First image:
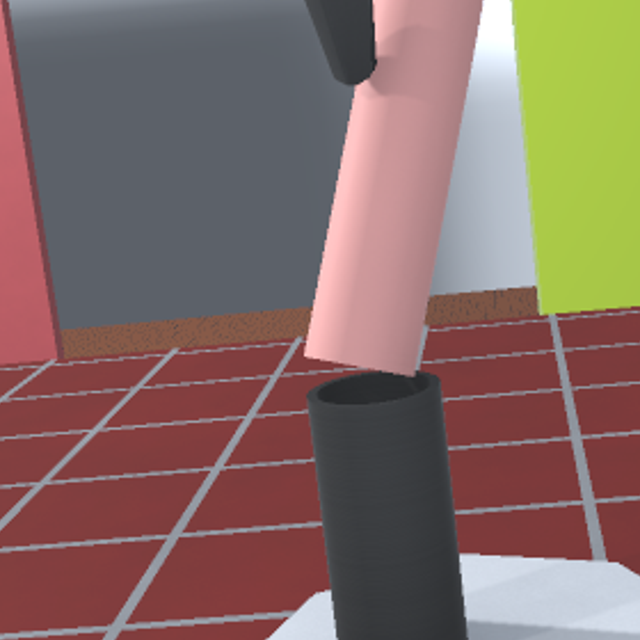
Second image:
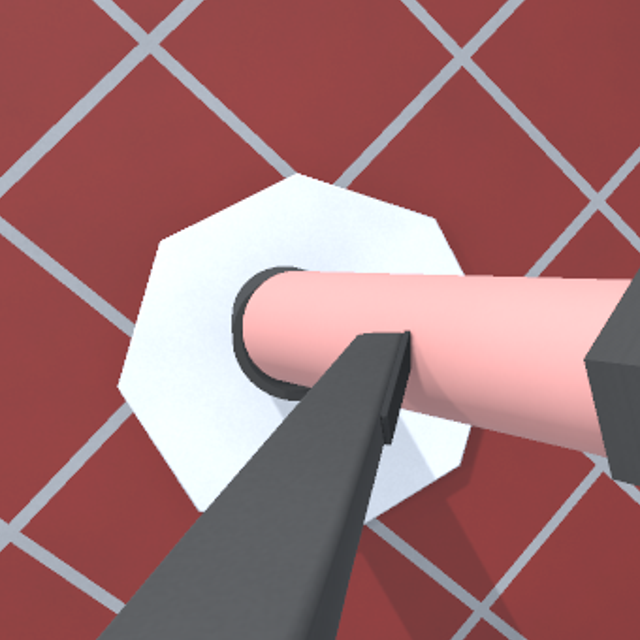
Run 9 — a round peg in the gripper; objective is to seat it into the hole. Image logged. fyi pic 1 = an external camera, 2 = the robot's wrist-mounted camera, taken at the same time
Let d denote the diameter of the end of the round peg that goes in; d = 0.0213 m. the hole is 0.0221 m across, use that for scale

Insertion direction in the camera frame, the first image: [0.10, 0.98, 0.18]
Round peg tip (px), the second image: (296, 326)
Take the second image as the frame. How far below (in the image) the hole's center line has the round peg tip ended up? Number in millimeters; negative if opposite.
-2.4
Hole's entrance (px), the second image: (301, 336)
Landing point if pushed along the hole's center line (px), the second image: (295, 324)
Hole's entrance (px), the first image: (373, 387)
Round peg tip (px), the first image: (358, 366)
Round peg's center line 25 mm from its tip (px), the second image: (363, 335)
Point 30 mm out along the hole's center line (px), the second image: (314, 354)
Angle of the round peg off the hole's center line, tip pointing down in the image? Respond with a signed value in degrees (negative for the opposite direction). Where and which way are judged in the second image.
0
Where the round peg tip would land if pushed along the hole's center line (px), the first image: (361, 387)
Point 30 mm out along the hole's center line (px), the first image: (355, 232)
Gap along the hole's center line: 4.1 mm
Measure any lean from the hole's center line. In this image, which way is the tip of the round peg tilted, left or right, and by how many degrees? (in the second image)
Left, 22 degrees
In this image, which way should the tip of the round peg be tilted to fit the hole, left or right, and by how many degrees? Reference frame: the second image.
Right, 22 degrees
